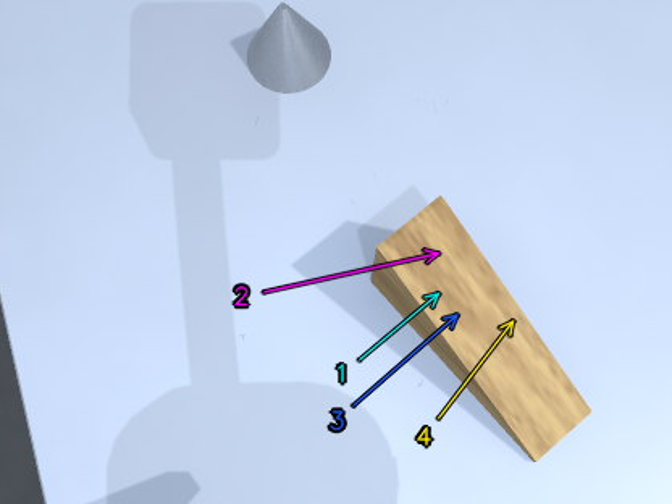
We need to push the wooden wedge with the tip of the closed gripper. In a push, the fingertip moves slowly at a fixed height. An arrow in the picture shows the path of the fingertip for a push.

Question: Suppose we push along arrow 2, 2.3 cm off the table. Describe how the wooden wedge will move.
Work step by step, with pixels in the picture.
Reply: The push goes from (263, 292) to (438, 253).
In the picture, it goes mostly right.
The center of mass is at (460, 312). Projected to the push's height, it's at (467, 303).
The push's line passes above the center of mass.
Pushing right, above the center of mass, turns it clockwise.
Answer: It slides, and turns clockwise by about 25° (seen from above).
